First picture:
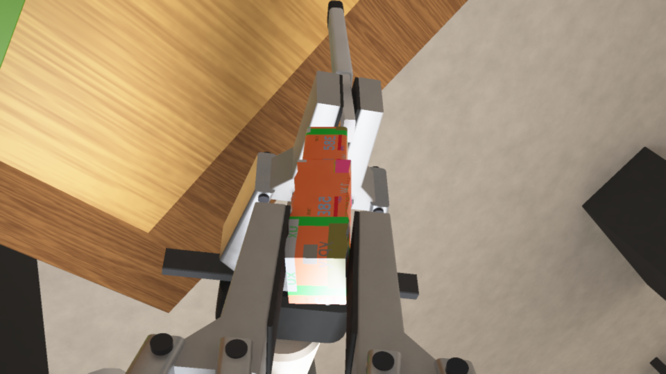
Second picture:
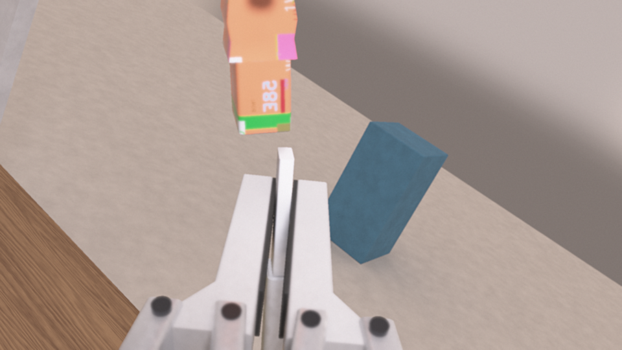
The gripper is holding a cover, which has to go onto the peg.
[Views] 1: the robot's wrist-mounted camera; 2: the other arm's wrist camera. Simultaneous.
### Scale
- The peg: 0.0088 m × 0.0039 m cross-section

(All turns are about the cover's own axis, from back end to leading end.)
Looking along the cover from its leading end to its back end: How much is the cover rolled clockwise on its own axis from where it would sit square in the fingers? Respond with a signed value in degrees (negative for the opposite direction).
6
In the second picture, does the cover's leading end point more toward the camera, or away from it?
away
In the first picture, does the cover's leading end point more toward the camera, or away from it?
away
